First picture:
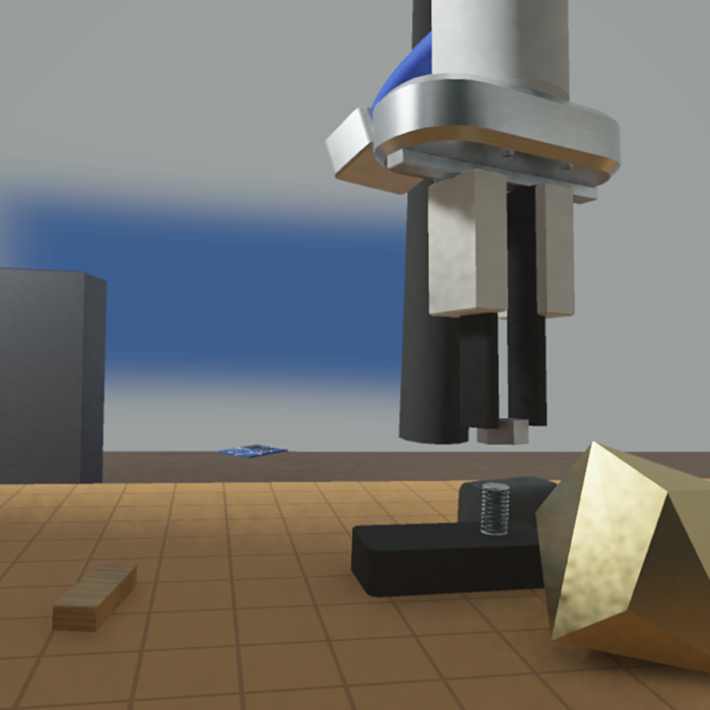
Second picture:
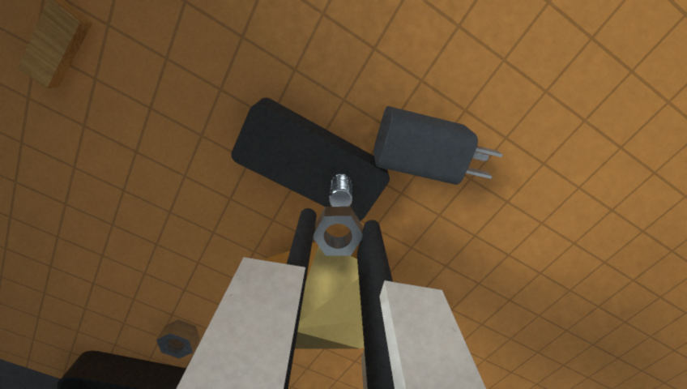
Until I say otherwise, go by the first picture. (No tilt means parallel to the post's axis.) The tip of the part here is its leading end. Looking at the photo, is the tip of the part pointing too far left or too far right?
It's pointing too far right.
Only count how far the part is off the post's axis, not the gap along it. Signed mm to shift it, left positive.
2 mm
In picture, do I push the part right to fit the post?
No
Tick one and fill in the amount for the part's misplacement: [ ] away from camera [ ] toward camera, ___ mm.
Toward camera, 2 mm
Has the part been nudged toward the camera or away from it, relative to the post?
Toward it
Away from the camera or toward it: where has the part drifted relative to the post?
Toward it
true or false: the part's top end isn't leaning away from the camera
false
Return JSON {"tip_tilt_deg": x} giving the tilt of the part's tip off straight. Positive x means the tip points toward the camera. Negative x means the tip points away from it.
{"tip_tilt_deg": 4}
